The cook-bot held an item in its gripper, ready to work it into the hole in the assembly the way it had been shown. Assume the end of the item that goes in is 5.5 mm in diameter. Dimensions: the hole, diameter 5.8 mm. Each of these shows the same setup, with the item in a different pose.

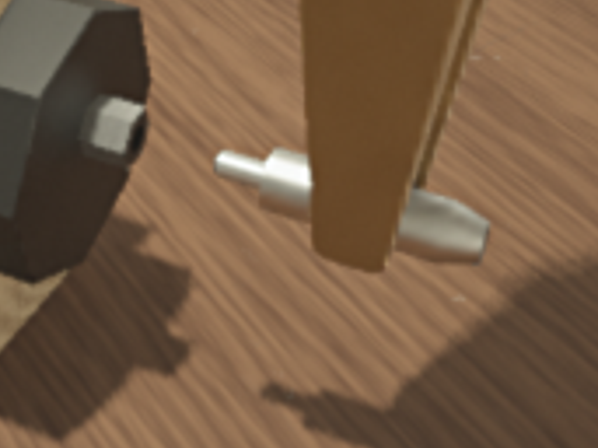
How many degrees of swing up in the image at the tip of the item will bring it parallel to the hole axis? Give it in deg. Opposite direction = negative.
0

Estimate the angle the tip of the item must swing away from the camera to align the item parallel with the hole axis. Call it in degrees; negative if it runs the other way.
0

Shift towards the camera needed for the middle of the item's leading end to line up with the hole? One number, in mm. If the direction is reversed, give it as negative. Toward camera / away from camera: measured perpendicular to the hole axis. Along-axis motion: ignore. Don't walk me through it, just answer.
0
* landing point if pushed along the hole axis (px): x=137, y=138
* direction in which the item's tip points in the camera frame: [-0.91, -0.23, 0.34]
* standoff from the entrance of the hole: 17 mm

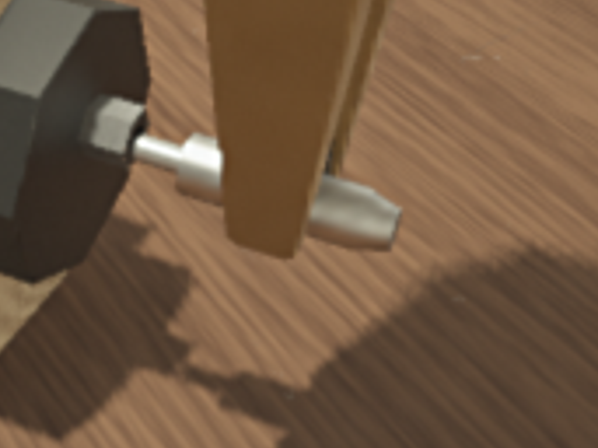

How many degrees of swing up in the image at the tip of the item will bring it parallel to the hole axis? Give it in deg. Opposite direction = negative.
-1

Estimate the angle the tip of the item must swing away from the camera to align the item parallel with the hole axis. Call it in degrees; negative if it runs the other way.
2

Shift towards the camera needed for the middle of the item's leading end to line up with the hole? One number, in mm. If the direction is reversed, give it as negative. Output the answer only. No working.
-2
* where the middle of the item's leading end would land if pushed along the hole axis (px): x=130, y=145
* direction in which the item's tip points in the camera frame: [-0.92, -0.26, 0.31]
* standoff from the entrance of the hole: 1 mm

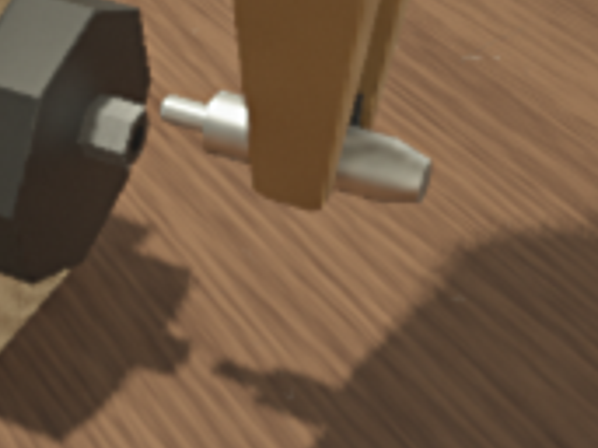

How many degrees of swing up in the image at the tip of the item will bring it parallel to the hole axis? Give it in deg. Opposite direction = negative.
1

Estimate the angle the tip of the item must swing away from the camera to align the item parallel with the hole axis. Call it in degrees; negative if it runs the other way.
-2

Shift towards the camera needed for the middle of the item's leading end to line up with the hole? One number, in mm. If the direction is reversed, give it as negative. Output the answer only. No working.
-4
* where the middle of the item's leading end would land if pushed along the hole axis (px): x=140, y=100
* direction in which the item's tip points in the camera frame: [-0.90, -0.22, 0.38]
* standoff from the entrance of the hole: 5 mm

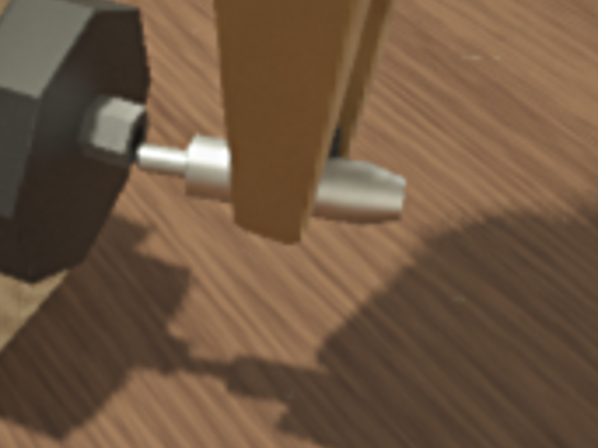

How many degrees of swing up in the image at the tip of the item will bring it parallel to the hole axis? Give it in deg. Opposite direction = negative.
8

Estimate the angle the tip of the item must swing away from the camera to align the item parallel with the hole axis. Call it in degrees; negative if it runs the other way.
9

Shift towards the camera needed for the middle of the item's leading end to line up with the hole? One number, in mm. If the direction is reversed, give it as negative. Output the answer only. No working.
2
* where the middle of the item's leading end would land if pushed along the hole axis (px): x=135, y=156
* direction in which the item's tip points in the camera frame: [-0.97, -0.14, 0.18]
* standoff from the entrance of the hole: 1 mm
